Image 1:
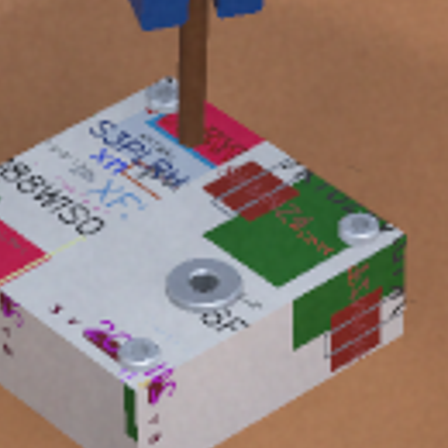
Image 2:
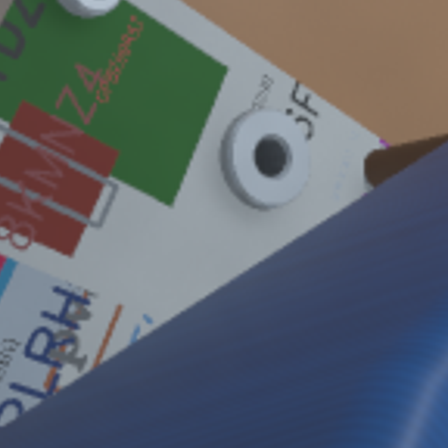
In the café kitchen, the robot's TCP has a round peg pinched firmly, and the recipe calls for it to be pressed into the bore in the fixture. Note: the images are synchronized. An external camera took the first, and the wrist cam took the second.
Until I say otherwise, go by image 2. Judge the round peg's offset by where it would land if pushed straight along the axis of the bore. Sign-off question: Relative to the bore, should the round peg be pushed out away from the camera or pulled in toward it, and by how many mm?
Out away from the camera, 7 mm

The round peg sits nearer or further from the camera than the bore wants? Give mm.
Nearer, 7 mm.

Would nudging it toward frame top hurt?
No

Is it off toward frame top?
No

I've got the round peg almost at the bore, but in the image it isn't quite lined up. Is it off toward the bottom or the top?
bottom
